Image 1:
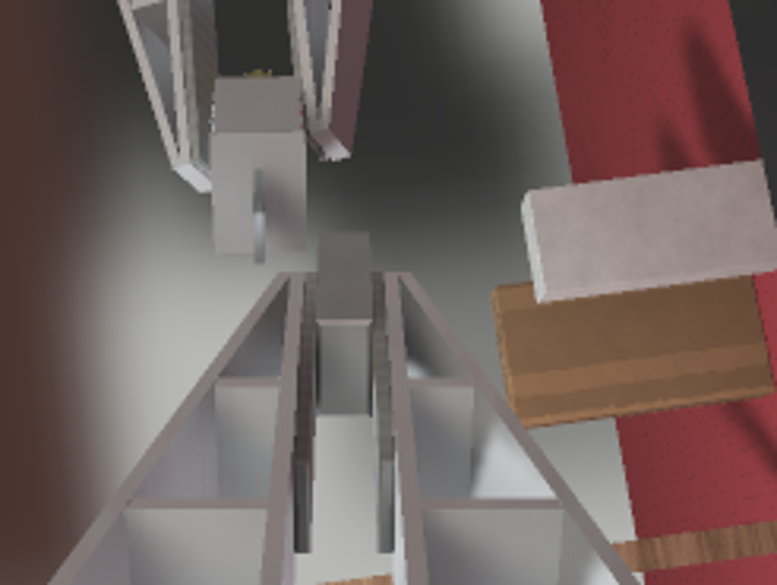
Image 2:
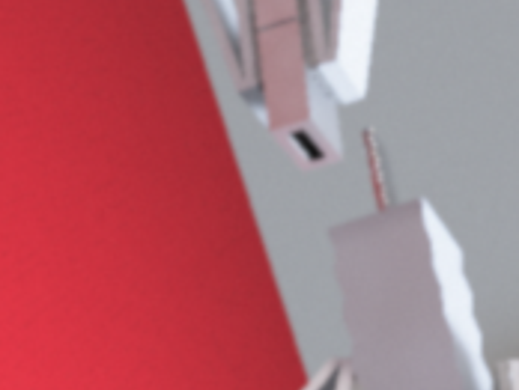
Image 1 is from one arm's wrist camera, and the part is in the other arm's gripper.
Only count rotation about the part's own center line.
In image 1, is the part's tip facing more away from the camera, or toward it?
Toward

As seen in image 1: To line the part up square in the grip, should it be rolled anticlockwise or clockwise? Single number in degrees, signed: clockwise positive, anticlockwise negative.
-18
